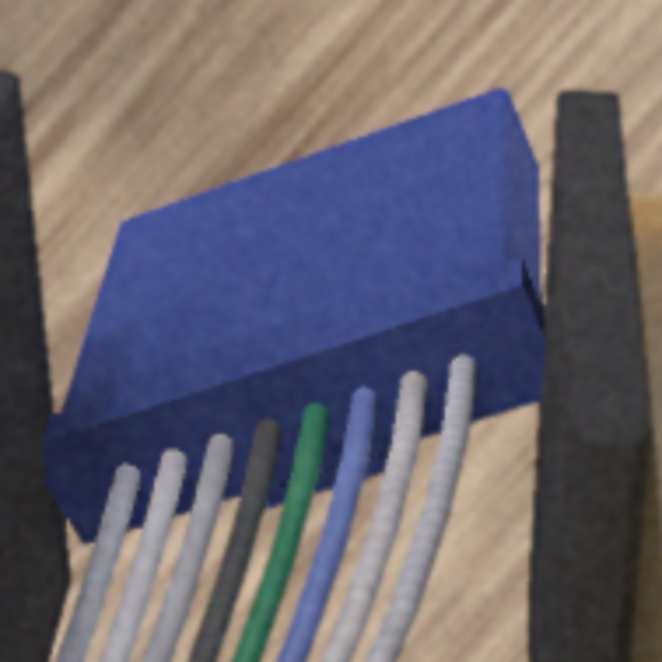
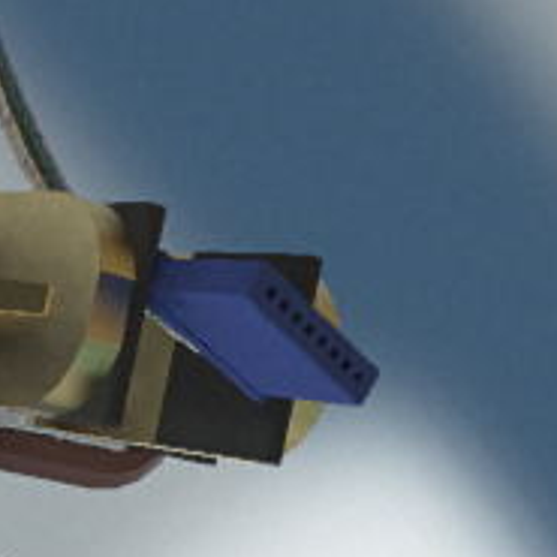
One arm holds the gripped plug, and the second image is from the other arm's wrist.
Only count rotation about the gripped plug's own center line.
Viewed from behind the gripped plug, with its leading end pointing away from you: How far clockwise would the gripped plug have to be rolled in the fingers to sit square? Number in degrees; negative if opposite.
23
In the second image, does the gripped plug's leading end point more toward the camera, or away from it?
toward
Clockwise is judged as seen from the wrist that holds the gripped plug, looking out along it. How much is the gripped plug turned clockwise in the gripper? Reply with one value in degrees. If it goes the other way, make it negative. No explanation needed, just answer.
-23
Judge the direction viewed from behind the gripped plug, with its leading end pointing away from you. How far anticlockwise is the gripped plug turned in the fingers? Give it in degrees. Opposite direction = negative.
23
